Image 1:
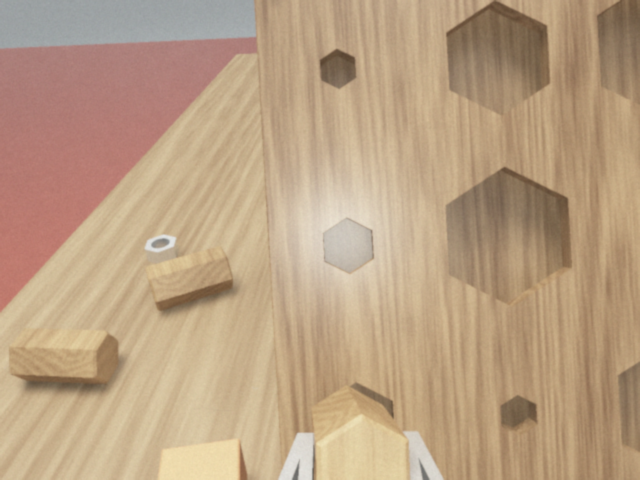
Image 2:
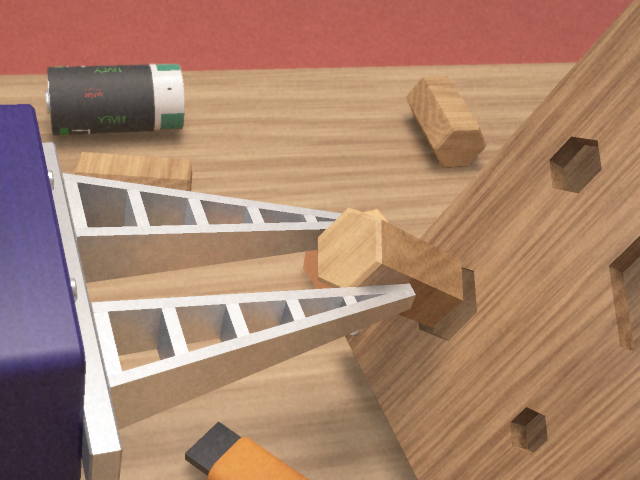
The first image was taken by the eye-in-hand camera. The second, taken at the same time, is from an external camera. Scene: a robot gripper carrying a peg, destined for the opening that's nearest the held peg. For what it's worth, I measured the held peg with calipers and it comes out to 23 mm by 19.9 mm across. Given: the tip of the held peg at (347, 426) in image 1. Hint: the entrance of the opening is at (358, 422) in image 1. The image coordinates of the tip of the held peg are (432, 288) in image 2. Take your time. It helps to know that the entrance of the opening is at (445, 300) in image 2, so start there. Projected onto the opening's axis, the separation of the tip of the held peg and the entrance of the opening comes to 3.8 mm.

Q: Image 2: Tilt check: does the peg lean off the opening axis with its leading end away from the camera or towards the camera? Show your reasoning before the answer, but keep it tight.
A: Leading end at (432, 288)
30 mm back along its center line: (367, 258)
If it were straight, that would be at (356, 260)
The difference has a component of 9.4 px towards the camera
At about 2.66 px/mm, that's 9.4 / 2.66 = 3.5 mm
Its back end leans asin(3.5 / 30) = 7° that way, so its leading end points away from the camera
Answer: Away

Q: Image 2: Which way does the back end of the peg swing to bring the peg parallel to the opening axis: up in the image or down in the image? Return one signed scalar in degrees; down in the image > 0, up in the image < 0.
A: 2

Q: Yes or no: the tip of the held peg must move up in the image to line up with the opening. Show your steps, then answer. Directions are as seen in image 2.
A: Leading end at (432, 288), opening at (445, 300)
Gap along the axis ≈ 3.8 mm
Pushed straight in, it lands at (441, 291)
Its miss has a component of 7.2 px up in the image
Scale that way ≈ 3.61 px/mm
Offset = 7.2 / 3.61 = 2.0 mm
Answer: No

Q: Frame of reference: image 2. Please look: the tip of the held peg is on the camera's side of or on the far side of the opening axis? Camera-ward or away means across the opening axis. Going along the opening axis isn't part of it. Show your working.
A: Image 2: leading end at (432, 288), opening at (445, 300)
Image 1: leading end at (347, 426), opening at (358, 422)
Let g be the gap along the axis, d the offset away from image 2's camera, and s the offset downward in image 2
s ≈ -2.0 mm
In image 2 it looks 4.5 mm out along the axis: 0.67 g + 0.74 d = 4.5
In image 1 it looks -3.3 mm across the axis (right is positive): -0.89 d + 0.46 s = -3.3
Solving: g = 3.8 mm, d = 2.7 mm
Answer: Far side
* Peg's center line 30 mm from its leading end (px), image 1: (359, 458)
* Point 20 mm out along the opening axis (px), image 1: (361, 449)
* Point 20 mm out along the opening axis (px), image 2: (397, 283)
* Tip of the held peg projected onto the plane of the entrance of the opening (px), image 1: (347, 421)
